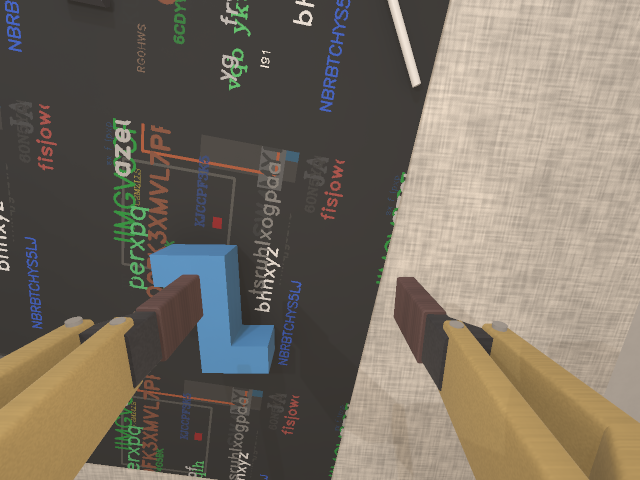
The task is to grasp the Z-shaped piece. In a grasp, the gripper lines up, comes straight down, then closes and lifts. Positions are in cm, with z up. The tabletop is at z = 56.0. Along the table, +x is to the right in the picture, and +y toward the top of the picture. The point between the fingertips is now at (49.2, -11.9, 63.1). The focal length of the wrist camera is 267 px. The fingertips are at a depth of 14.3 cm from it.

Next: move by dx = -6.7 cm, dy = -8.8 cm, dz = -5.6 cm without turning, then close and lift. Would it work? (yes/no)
yes
